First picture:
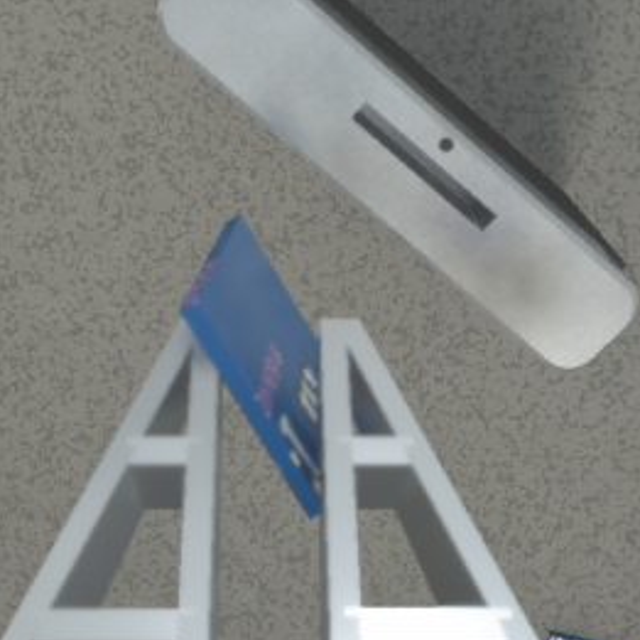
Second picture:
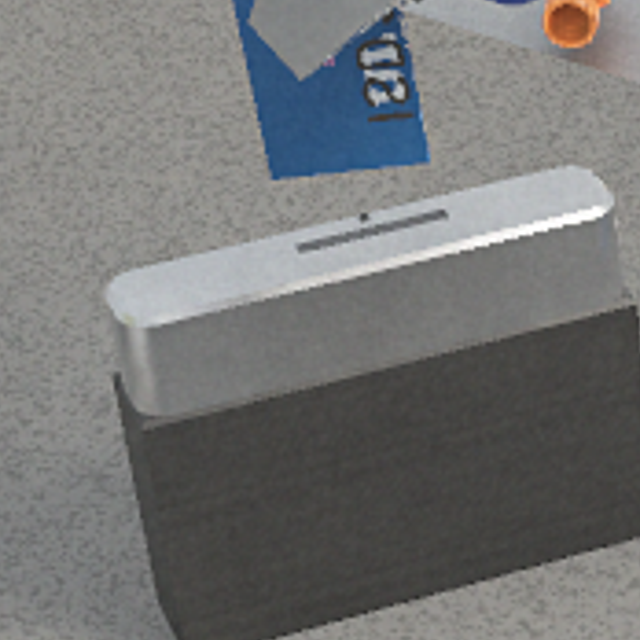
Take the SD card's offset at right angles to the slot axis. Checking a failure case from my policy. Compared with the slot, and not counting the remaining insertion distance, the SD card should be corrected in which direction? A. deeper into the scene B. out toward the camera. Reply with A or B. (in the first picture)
B
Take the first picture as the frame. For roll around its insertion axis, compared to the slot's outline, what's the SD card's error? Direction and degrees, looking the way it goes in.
Clockwise 19°
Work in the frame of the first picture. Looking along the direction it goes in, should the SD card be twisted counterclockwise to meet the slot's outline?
Yes.
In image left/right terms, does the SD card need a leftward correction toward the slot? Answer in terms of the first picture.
No
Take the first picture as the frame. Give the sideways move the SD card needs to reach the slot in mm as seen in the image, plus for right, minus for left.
+19.8 mm
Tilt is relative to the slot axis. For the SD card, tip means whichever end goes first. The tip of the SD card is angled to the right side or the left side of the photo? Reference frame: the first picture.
It is angled to the right side.
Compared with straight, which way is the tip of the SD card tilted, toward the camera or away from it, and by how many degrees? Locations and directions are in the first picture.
Away from the camera, 2°
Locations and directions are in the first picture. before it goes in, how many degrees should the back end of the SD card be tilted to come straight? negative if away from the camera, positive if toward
-2°
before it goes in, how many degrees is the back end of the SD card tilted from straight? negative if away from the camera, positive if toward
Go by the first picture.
+2°
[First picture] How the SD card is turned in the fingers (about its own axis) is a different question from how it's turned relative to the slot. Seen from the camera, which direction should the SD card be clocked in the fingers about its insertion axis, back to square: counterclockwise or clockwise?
clockwise
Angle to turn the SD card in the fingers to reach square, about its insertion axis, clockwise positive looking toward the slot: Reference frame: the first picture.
+31°
